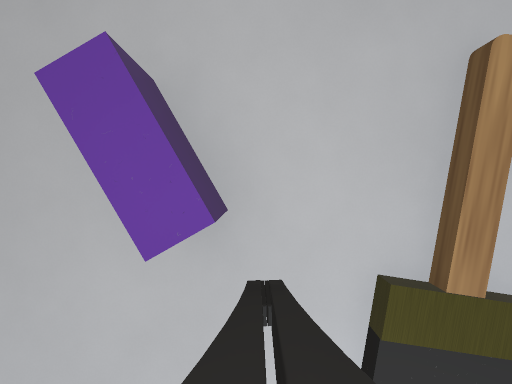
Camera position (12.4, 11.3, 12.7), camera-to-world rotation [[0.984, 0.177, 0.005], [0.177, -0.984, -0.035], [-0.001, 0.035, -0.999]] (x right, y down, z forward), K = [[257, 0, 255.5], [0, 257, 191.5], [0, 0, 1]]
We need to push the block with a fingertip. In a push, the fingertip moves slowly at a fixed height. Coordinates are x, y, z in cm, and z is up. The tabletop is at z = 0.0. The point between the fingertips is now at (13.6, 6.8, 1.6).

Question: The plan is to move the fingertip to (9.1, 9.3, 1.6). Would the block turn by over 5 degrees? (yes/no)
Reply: yes
